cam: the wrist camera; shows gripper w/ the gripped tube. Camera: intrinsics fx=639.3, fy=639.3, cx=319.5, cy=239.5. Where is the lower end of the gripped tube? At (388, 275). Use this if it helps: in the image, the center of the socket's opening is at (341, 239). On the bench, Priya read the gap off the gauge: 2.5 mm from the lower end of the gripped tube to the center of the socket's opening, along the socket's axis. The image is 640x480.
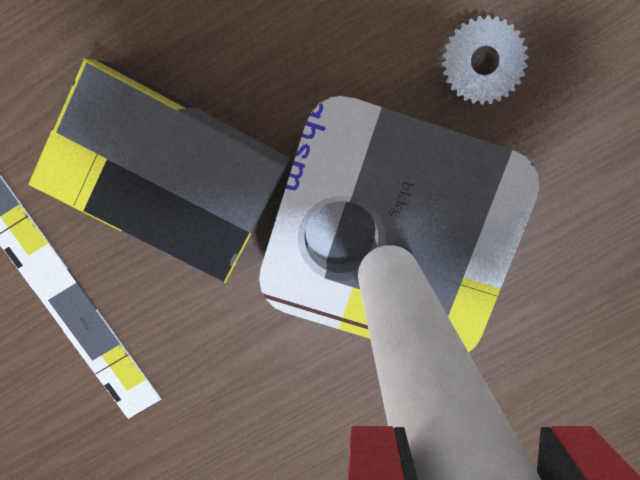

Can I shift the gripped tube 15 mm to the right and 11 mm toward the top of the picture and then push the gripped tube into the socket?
No. That move goes the wrong way. Shift the gripped tube 15 mm to the left and 11 mm toward the top of the picture. Then guide it straight in.
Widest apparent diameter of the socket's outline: 74 px
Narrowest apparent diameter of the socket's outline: 72 px
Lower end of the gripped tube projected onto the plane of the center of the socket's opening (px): (388, 273)
